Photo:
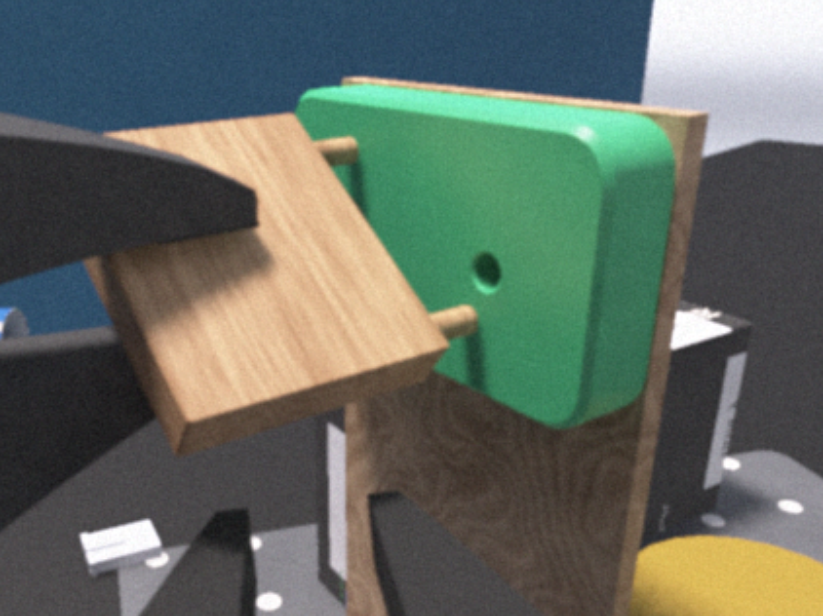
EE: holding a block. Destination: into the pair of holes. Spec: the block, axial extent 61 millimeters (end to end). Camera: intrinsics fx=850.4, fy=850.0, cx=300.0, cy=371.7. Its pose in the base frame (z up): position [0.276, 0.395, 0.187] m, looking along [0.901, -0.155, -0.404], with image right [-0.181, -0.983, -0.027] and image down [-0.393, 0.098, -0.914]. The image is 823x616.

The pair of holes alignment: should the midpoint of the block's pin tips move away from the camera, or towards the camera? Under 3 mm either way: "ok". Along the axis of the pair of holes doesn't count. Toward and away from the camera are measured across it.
ok

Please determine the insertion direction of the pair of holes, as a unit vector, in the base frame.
[0.37, -0.93, 0.00]

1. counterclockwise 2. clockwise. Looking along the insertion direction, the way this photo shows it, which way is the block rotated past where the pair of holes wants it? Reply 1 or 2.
2

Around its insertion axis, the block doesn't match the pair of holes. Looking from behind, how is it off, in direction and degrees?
Clockwise by 35°

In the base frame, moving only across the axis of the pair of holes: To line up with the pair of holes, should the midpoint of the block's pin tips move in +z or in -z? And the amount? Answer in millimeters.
-z, 3.2 mm

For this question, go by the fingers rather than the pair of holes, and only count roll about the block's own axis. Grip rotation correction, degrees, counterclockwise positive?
+28°

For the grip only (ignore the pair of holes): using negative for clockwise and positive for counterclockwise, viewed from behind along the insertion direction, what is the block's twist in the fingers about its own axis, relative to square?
-28°

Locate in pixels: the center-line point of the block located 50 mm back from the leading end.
(174, 277)

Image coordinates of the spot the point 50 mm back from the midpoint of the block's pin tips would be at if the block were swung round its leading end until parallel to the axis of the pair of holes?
(173, 277)

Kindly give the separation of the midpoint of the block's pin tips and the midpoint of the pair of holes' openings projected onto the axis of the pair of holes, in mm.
0.2 mm

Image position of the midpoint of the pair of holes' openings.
(405, 244)

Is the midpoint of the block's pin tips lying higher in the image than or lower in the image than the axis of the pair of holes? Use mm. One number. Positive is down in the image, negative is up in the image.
-2.7

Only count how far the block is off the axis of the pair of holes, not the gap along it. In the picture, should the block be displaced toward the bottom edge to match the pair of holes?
Yes

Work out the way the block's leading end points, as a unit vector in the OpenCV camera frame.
[0.84, -0.24, 0.48]

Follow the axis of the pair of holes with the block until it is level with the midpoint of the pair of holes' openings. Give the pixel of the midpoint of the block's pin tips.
(409, 230)

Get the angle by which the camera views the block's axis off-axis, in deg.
52°

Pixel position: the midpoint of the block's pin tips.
(408, 230)

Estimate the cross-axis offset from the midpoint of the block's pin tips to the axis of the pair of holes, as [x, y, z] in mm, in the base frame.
[1.0, 0.4, -3.2]
